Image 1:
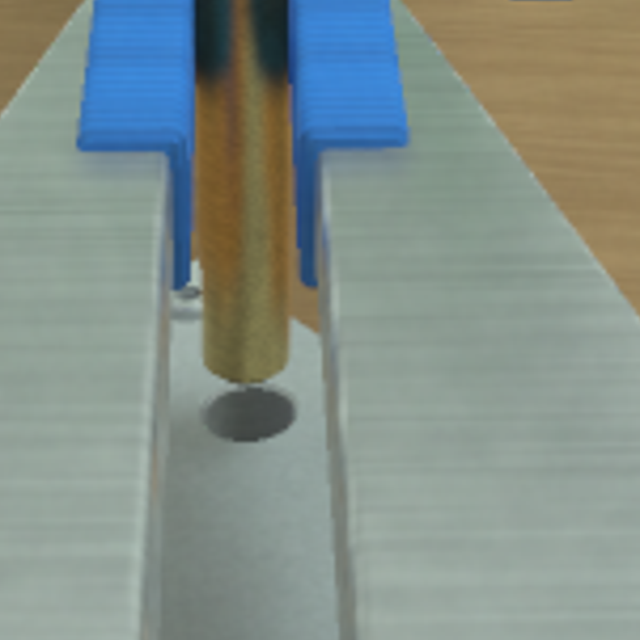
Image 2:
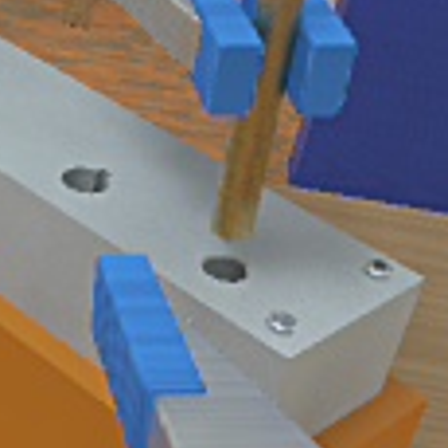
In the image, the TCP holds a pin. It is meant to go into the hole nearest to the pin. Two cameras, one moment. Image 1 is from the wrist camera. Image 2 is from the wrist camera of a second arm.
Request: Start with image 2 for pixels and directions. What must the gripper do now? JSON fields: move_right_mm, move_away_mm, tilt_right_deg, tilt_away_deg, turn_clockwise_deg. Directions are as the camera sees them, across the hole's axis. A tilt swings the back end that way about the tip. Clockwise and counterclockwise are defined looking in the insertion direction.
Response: {"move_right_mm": 0.7, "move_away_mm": -1.4, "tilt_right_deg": 3, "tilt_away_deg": 2, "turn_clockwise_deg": 0}
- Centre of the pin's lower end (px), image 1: [246, 365]
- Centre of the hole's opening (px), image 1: [249, 411]
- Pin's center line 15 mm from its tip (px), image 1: [244, 200]
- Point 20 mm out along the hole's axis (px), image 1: [232, 196]
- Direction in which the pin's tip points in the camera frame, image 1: [0.01, 0.88, 0.47]
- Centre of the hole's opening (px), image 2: [225, 267]
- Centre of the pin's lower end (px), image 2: [230, 233]
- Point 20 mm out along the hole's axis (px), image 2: [255, 159]
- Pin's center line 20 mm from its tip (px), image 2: [254, 121]
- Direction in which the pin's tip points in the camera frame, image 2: [-0.02, 0.77, 0.63]
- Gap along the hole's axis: 5.6 mm
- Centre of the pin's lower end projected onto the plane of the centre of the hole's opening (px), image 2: [222, 262]
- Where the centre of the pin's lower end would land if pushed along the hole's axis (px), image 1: [250, 423]
